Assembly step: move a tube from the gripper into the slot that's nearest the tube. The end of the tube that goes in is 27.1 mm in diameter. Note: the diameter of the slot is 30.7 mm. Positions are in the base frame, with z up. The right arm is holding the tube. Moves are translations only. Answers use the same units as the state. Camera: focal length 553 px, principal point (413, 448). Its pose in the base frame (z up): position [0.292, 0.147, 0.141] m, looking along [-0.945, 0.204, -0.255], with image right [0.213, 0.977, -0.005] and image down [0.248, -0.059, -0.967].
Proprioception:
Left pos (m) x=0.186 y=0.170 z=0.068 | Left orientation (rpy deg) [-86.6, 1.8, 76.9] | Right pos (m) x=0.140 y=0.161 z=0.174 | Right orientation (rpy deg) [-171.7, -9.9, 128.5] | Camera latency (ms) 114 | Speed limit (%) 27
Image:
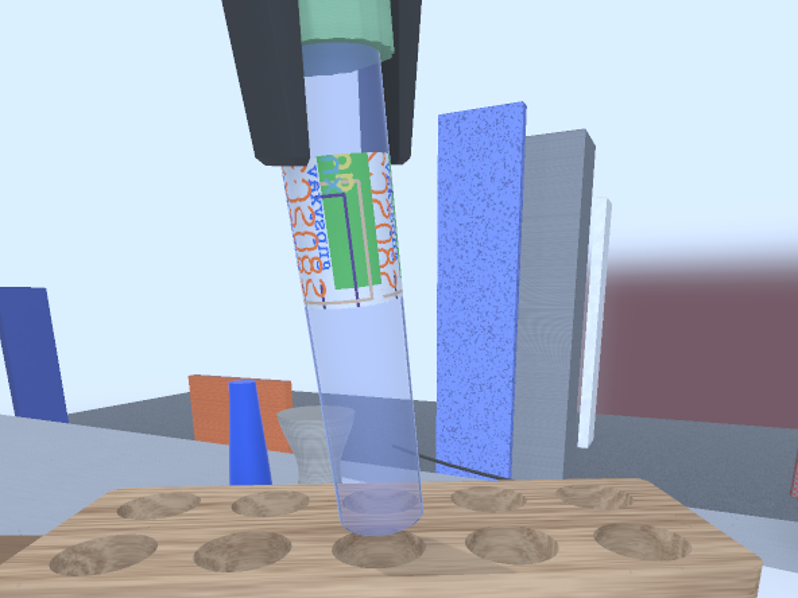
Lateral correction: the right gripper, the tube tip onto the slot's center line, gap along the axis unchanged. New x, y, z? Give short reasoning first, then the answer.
Now at x=0.140 y=0.161 z=0.174
Move by x=0.000 y=-0.001 z=0.000
x: 0.140 + 0.000 = 0.140
y: 0.161 - 0.001 = 0.160
z: 0.174 + 0.000 = 0.174
So: x=0.140 y=0.160 z=0.174
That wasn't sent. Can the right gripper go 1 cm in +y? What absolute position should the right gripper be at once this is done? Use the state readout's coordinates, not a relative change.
x=0.140 y=0.171 z=0.174
